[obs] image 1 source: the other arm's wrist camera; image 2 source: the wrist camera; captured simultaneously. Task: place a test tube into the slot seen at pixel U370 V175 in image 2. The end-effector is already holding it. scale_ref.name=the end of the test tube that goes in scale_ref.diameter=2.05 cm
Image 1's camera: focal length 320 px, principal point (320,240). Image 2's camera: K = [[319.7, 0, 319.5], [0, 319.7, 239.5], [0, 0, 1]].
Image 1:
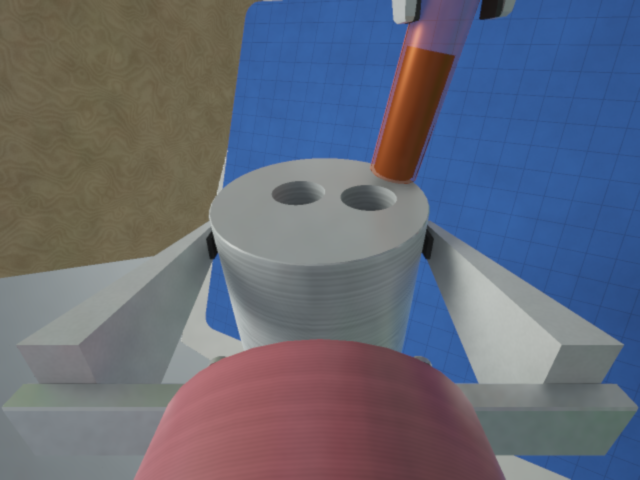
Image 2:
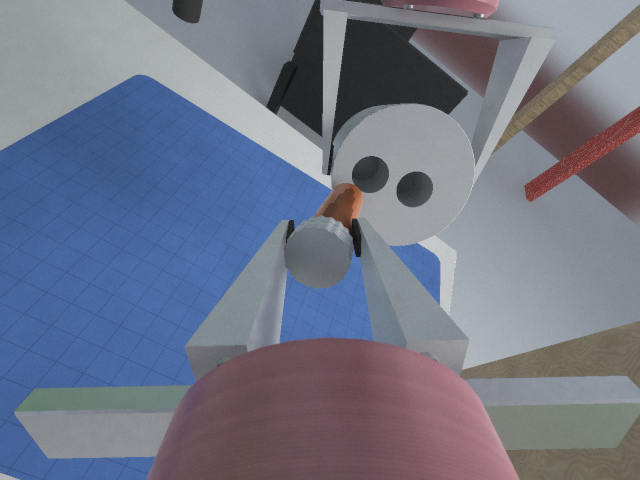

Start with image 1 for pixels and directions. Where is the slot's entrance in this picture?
(368,197)
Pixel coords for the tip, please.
(392,175)
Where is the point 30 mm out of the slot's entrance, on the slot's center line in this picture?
(373,120)
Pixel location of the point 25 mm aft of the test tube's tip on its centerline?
(410,116)
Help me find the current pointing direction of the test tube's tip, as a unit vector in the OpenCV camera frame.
[-0.17, 0.82, 0.54]
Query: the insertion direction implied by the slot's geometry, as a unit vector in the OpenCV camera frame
[0.03, 0.82, 0.57]
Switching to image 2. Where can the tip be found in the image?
(346,199)
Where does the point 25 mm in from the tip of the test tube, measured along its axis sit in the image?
(340,210)
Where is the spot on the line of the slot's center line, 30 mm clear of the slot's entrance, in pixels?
(378,185)
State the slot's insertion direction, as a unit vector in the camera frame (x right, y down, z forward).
[0.01, -0.38, 0.93]
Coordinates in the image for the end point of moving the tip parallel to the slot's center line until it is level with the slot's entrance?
(346,198)
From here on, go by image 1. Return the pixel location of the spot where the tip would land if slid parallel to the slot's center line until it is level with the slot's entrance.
(391,179)
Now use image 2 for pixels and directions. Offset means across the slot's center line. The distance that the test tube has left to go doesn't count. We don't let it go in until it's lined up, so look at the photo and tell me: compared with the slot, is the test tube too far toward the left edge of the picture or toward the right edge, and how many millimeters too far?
Toward the left edge, 14.2 mm
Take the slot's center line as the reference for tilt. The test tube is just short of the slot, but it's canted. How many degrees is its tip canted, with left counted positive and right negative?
-11°
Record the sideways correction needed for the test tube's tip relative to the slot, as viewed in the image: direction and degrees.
Left, 11°
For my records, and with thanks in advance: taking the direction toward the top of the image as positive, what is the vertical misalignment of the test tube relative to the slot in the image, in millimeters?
-14.4 mm
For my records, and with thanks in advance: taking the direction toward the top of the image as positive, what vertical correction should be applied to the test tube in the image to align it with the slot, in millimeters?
+14.4 mm
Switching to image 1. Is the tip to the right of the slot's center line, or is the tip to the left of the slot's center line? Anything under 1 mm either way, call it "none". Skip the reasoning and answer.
right
